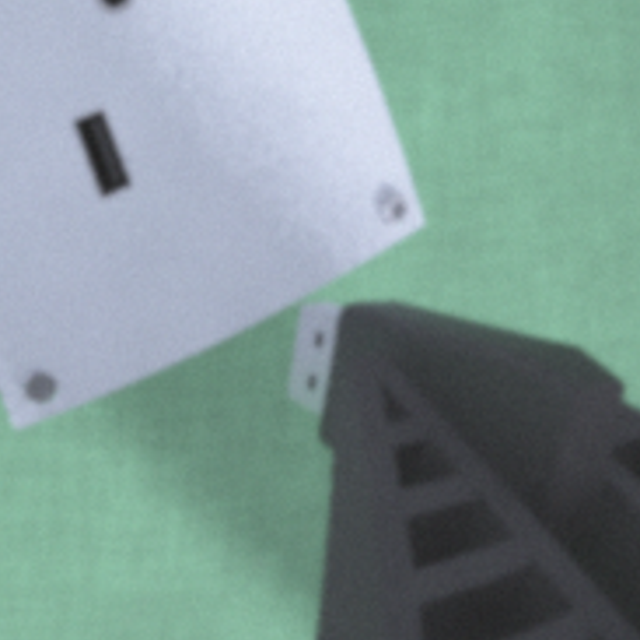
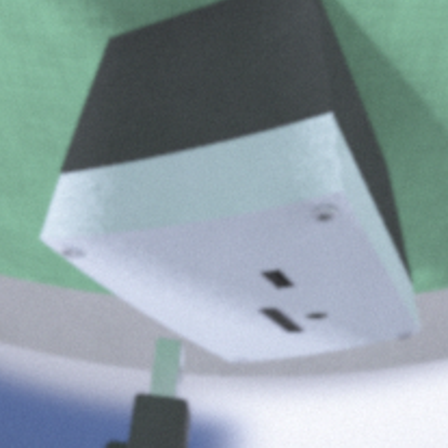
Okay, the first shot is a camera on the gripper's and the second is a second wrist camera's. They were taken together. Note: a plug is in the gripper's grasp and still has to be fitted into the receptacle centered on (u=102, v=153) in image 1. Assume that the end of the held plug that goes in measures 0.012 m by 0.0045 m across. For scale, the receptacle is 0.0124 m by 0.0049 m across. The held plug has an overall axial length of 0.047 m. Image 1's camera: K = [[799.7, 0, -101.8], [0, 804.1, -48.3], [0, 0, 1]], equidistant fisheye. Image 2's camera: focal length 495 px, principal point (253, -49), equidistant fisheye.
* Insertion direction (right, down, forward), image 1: [0.01, 0.26, 0.96]
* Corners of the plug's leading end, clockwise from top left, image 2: (156, 336), (181, 339), (184, 357), (162, 354)
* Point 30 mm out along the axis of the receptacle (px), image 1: (166, 147)
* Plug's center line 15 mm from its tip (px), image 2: (162, 418)
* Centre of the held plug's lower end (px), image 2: (171, 347)
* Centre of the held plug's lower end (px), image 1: (309, 349)
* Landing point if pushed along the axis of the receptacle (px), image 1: (226, 316)
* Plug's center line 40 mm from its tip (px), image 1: (524, 442)
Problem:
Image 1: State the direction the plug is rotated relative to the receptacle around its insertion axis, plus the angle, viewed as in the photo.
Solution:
clockwise, 26°
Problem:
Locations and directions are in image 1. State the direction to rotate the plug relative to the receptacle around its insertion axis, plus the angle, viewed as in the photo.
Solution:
counterclockwise, 26°
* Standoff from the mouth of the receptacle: 27.4 mm
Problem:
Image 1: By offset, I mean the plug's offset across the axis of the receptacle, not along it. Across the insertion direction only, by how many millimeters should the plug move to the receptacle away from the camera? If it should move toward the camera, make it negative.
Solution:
-26.9 mm
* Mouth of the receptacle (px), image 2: (278, 279)
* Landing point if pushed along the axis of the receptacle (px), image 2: (184, 232)
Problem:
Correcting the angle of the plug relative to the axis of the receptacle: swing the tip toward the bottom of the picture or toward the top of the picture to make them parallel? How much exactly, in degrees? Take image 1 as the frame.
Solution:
Down, 2°
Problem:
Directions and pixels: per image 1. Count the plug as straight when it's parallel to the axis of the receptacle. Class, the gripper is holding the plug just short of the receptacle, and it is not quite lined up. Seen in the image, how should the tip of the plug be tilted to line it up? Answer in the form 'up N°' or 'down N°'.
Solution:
down 2°
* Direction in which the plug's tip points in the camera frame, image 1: [0.00, 0.23, 0.97]
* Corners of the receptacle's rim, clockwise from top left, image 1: (73, 121), (102, 109), (131, 185), (102, 197)
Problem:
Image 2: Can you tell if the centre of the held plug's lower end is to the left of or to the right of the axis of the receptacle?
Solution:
Left
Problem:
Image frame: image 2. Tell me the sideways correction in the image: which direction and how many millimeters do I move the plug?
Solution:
Right, 22.5 mm
